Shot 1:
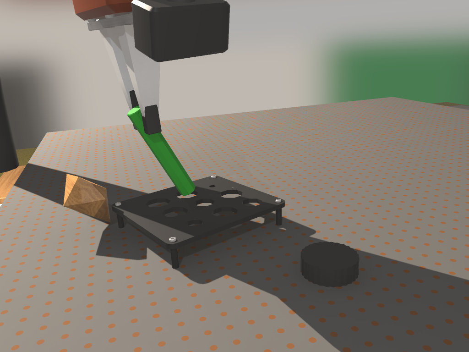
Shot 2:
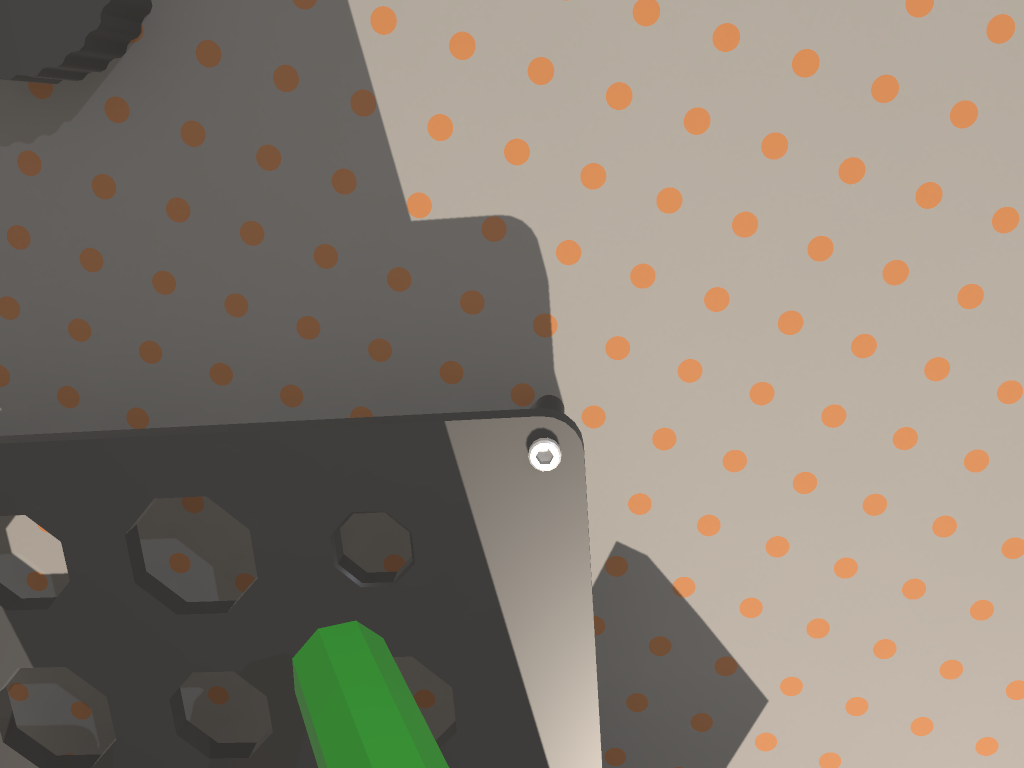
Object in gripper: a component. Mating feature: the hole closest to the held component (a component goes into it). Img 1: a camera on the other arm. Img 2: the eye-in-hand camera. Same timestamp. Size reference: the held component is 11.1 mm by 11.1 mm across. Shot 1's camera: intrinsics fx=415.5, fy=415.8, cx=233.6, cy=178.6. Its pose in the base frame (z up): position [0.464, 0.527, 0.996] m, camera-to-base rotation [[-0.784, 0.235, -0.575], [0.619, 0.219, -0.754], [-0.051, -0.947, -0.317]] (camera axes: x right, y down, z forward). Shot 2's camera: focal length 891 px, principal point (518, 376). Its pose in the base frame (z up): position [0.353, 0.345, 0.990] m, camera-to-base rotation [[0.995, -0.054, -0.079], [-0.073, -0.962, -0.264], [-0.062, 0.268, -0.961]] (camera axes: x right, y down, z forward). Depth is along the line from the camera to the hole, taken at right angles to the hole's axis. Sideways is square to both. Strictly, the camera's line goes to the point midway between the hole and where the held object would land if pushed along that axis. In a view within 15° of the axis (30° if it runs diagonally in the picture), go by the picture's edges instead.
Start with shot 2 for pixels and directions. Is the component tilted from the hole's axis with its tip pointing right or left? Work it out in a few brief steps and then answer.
Tip at (338, 662)
10 mm back along its center line: (358, 710)
If it were straight, that would be at (315, 713)
The difference has a component of 37.1 px right
At about 8.9 px/mm, that's 37.1 / 8.9 = 4.2 mm
Its tail end leans asin(4.2 / 10) = 25° that way, so its tip points left
Final answer: Left
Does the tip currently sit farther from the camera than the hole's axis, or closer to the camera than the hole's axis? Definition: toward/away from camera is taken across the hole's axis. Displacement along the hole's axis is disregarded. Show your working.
Shot 2: tip at (338, 662), hole at (372, 549)
Shot 1: tip at (188, 190), hole at (194, 222)
Let g be the gap along the axis, d the offset away from shot 2's camera, and s the offset to the right in shot 2
s ≈ 2.2 mm
In shot 2 it looks 13.9 mm out along the axis: 0.49 g + 0.87 d - 0.01 s = 13.9
In shot 1 it looks 22.9 mm out along the axis: 0.91 g + 0.41 d - 0.01 s = 22.9
Solving: g = 24.1 mm, d = 2.4 mm
Final answer: Farther
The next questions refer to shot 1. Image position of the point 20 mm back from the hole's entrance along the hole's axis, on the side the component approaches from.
(192, 196)
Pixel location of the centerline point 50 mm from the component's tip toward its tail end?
(151, 135)
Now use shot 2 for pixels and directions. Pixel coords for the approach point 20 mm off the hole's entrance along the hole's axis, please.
(337, 621)
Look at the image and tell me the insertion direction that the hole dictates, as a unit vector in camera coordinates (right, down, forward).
[0.06, -0.27, 0.96]
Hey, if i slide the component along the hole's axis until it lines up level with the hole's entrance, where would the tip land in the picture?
(380, 569)
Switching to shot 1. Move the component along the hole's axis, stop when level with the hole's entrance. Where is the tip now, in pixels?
(191, 221)
